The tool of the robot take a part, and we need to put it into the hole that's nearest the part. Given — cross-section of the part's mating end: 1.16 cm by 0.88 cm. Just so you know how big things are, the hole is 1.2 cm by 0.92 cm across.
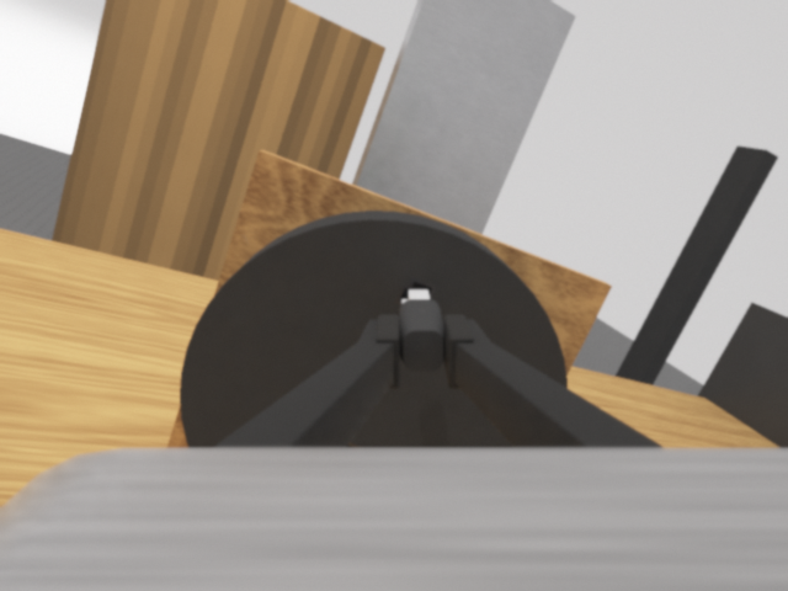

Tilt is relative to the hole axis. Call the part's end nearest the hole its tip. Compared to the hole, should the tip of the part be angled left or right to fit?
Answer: Left.
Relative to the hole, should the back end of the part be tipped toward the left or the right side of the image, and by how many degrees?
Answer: Toward the right side, 2 degrees
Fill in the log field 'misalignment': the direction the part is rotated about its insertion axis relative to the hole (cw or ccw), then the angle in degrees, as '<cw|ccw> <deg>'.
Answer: ccw 21
